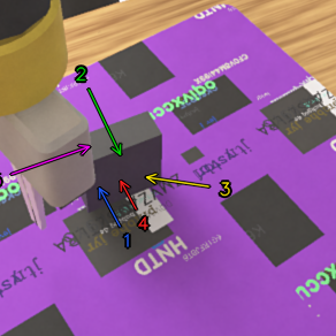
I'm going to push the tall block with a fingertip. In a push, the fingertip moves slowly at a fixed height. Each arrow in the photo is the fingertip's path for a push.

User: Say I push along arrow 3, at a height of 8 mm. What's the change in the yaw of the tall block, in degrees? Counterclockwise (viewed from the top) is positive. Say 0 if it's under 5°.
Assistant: 10
